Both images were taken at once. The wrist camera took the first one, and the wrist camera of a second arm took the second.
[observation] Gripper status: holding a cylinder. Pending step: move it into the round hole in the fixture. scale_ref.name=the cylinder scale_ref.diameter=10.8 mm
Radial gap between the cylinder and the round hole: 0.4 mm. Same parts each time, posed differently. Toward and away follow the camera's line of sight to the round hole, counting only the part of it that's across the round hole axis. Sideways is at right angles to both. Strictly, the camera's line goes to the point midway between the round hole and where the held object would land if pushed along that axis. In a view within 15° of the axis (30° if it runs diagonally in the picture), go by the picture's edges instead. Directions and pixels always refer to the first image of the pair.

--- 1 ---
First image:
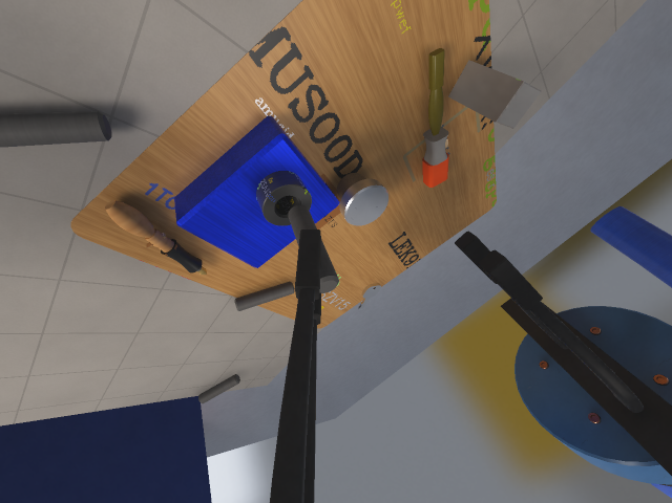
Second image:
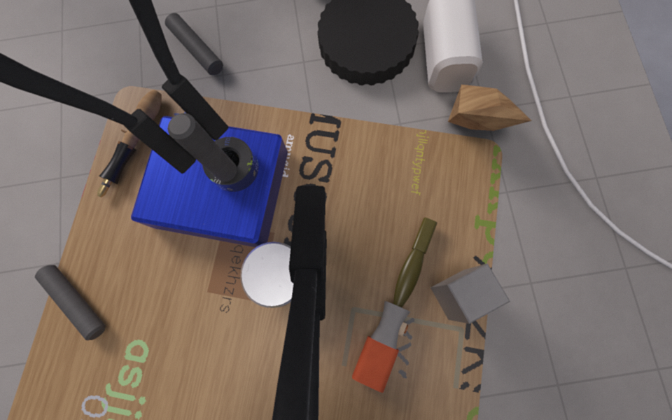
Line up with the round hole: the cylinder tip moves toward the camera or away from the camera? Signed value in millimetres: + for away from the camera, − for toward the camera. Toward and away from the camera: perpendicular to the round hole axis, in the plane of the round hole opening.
-5.5
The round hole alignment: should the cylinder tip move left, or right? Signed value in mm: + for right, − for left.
-3.2
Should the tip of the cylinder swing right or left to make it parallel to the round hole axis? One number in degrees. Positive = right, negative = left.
-5
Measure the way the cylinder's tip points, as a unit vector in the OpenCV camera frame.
[-0.31, -0.70, 0.64]

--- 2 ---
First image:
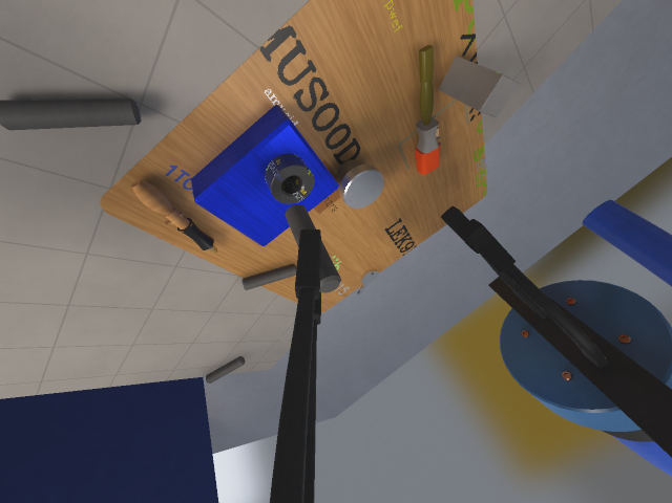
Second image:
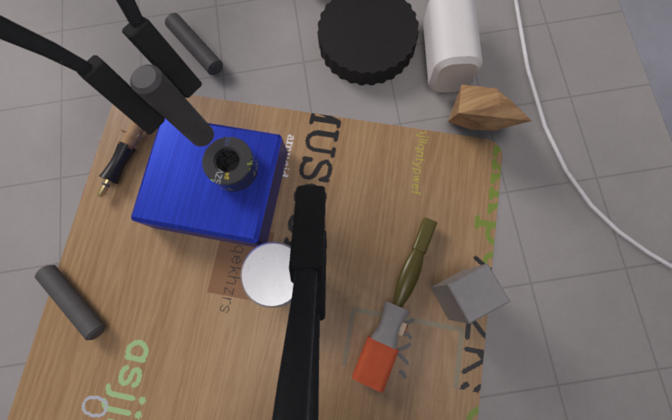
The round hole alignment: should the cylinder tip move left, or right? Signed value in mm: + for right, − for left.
5.7
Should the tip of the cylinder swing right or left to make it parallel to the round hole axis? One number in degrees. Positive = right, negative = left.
-2
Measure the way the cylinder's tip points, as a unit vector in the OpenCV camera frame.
[-0.36, -0.71, 0.61]

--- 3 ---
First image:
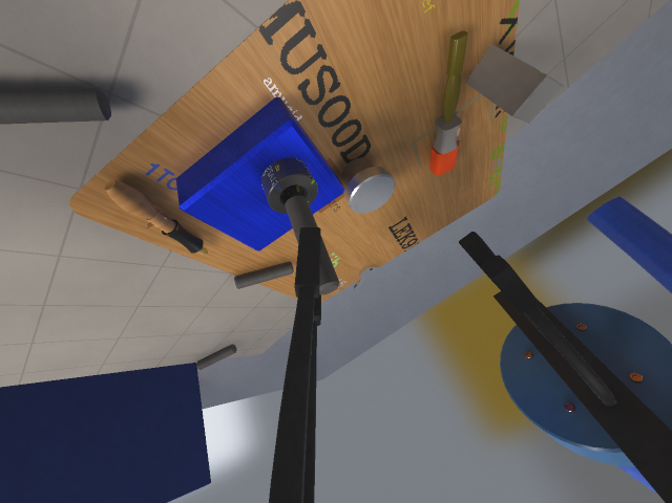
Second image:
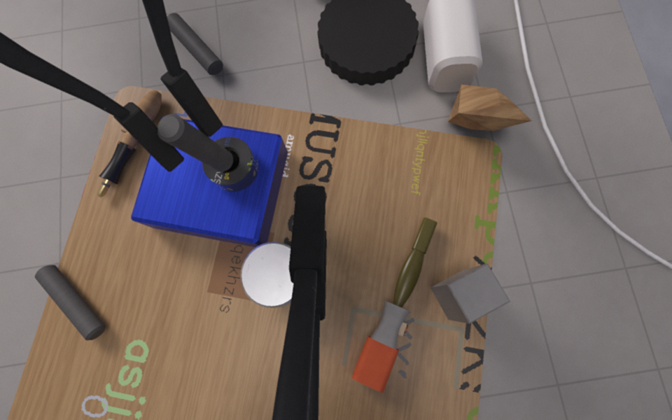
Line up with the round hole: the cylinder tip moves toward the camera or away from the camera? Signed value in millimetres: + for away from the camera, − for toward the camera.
-1.6
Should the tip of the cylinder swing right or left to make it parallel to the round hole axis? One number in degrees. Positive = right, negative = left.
-3
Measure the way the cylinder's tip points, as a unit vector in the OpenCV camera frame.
[-0.34, -0.84, 0.43]

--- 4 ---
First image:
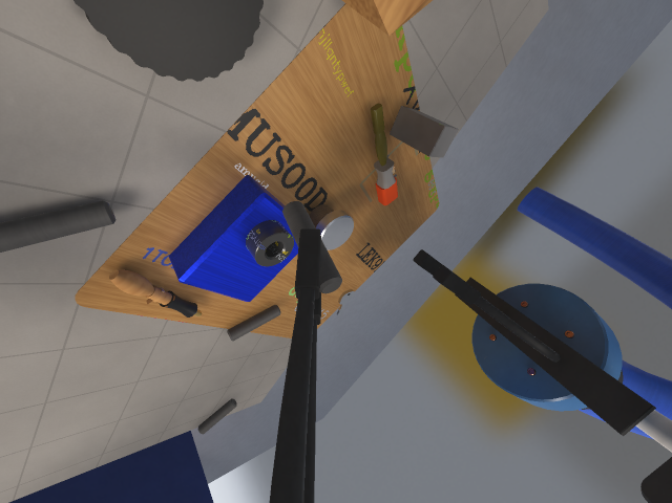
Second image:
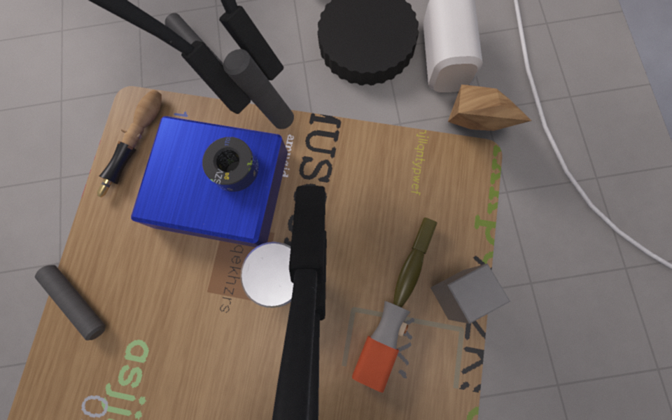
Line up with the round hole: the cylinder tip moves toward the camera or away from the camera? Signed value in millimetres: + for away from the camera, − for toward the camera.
25.9
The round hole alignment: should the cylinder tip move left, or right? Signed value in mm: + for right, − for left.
-21.3
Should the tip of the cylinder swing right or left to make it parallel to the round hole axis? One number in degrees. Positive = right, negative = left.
-13
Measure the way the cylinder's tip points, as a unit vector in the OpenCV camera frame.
[-0.40, -0.75, 0.52]

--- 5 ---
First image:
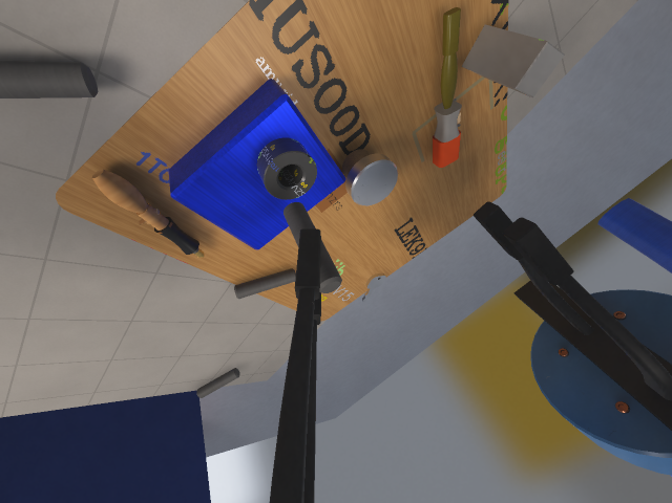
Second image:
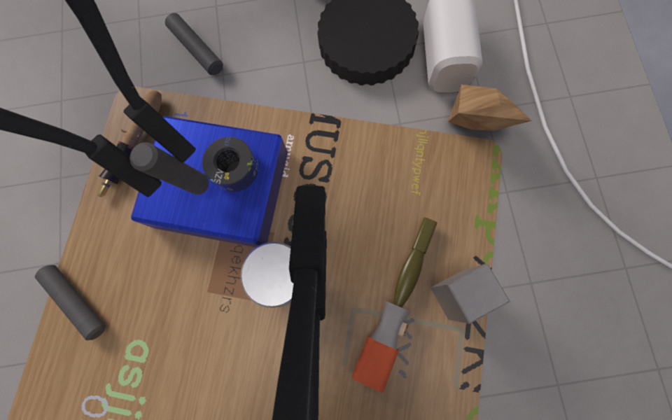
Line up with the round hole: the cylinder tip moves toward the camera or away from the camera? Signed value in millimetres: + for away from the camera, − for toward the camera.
-16.3
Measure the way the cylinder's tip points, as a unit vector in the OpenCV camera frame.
[-0.39, -0.74, 0.55]

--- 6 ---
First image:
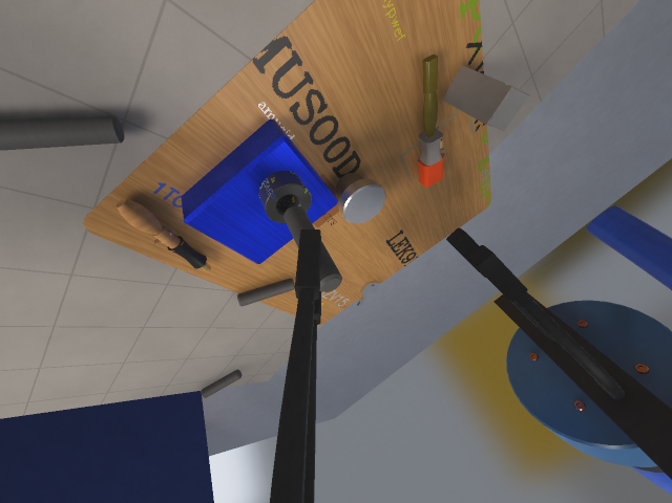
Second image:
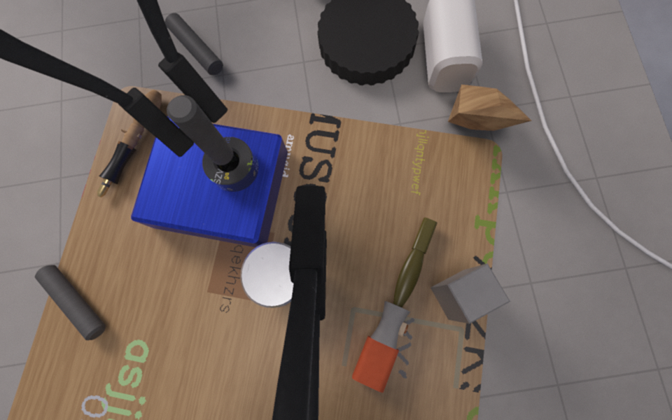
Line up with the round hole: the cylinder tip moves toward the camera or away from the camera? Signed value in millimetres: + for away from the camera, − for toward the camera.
0.0
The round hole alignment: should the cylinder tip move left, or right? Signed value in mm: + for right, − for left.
0.0
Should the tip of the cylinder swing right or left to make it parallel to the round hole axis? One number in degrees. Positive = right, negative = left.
0
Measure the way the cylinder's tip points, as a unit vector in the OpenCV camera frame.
[-0.40, -0.68, 0.62]
